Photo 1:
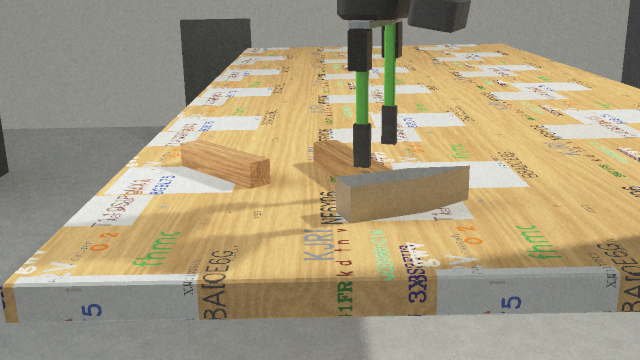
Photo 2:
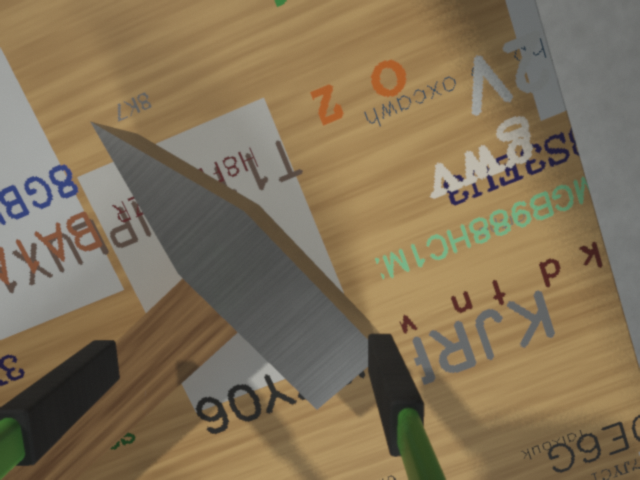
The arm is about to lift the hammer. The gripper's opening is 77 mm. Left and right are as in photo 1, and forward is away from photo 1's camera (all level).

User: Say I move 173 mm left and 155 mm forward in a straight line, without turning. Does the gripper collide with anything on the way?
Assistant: No
